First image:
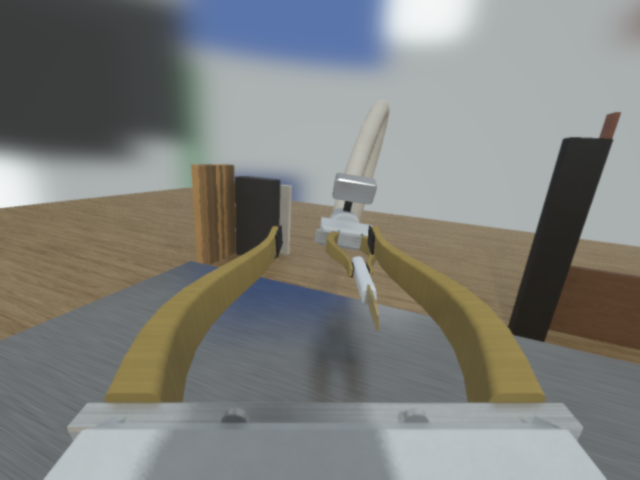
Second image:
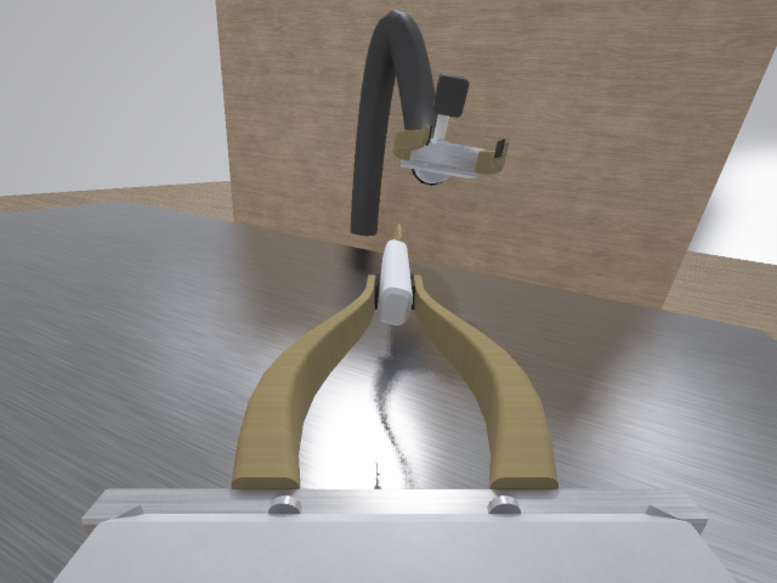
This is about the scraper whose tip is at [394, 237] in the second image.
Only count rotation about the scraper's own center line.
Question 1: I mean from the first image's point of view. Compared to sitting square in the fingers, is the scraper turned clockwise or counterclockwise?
counterclockwise
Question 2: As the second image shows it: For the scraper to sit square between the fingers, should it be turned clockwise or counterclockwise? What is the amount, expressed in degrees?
15.8° counterclockwise
